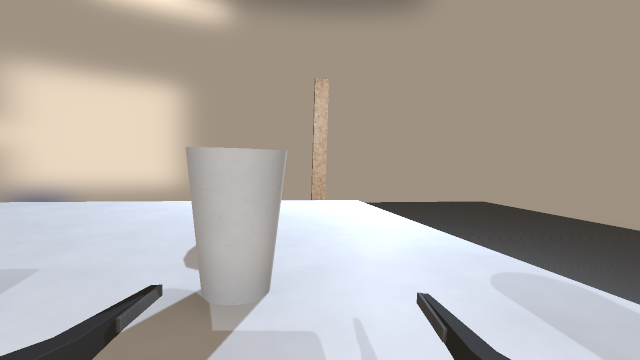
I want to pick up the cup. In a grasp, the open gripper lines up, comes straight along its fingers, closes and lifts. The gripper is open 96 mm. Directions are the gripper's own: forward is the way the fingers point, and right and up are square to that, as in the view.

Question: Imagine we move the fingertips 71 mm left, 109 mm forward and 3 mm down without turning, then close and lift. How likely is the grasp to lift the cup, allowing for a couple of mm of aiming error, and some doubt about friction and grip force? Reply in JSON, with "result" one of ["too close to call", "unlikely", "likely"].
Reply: {"result": "too close to call"}

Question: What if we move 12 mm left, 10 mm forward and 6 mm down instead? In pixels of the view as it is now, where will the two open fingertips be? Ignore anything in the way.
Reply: (146, 291) and (378, 298)

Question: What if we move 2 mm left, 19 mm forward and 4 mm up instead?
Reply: (180, 262) and (399, 268)

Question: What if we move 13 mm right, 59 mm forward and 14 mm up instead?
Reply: (238, 222) and (408, 227)

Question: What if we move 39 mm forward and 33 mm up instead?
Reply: (203, 191) and (395, 197)
